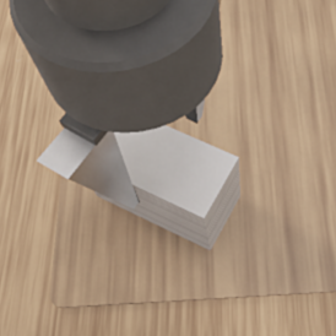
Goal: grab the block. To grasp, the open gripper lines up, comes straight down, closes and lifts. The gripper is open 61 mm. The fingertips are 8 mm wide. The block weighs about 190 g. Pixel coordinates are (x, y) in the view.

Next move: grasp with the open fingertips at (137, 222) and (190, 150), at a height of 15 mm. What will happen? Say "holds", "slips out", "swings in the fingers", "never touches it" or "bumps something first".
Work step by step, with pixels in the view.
Way in: clear.
The fingers overlap it by 41 mm from their tips.
Width at the pads: 43 mm
Once gripped, the pads press on it head-on.
Weight: about 190 g
Center of mass: (162, 177), 1 mm horizontally from the middle of where it's gripped
The pads can hold that.
Answer: holds
